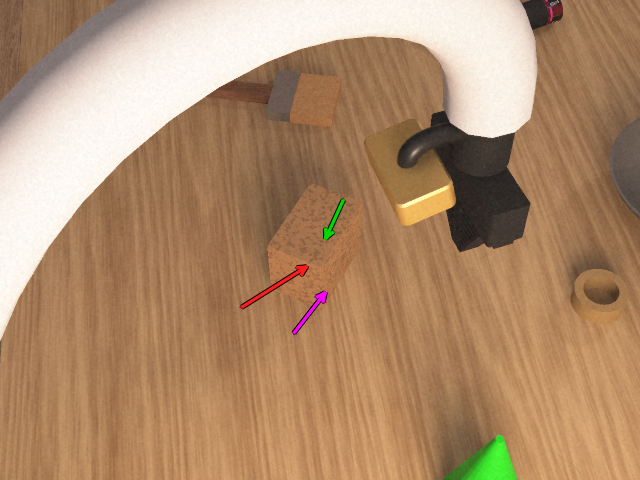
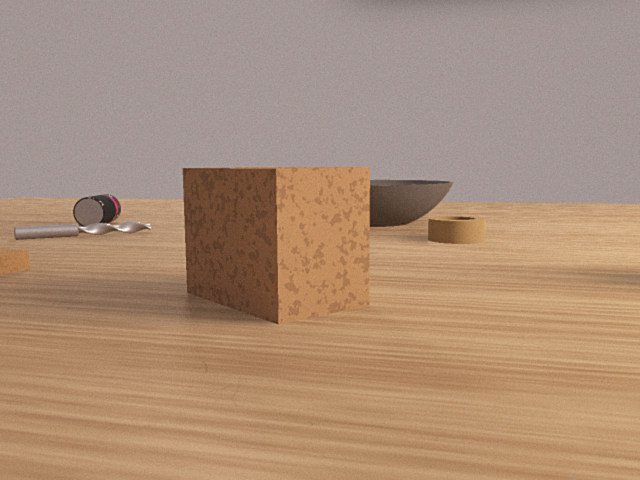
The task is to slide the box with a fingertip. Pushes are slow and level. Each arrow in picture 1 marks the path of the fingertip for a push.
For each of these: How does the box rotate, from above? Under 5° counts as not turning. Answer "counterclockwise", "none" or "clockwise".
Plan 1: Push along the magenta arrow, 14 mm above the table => counterclockwise
